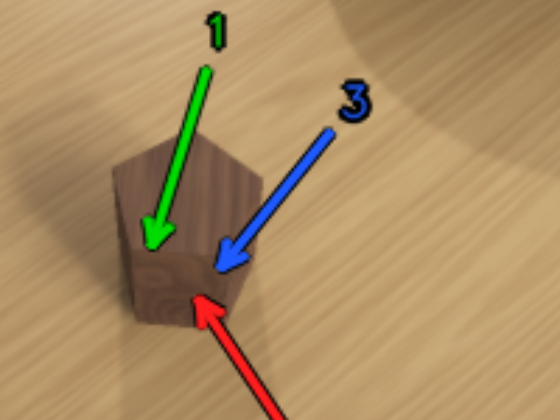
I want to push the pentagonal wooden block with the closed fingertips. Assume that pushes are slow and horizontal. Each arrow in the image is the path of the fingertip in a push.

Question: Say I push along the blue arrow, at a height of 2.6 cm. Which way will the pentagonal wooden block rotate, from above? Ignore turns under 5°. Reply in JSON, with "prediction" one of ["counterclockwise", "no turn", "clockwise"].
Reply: {"prediction": "clockwise"}
